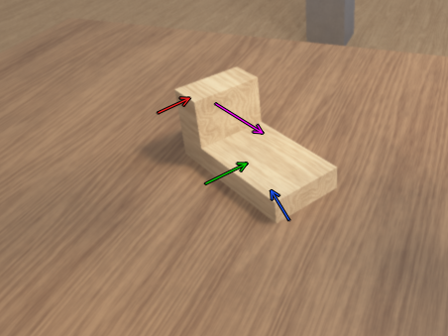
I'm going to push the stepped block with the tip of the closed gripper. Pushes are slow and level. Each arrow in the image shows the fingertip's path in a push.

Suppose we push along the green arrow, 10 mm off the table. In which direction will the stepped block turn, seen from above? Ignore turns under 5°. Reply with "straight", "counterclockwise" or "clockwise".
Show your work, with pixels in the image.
The push goes from [205, 183] to [246, 163].
In the image, it goes mostly right.
The center of mass is at [243, 141]. Projected to the push's height, it's at [244, 150].
The push's line passes below the center of mass.
Pushing right, below the center of mass, turns it counterclockwise.
Answer: counterclockwise
